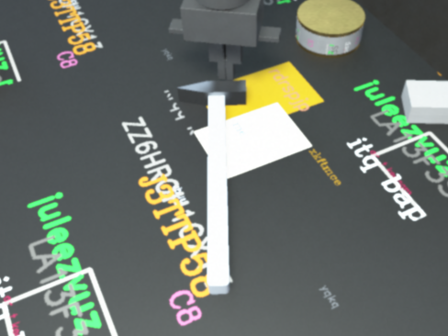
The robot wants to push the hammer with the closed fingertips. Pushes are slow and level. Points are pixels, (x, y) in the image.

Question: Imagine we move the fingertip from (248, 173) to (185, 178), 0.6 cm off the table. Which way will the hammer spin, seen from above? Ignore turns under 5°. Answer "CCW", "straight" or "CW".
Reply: CW
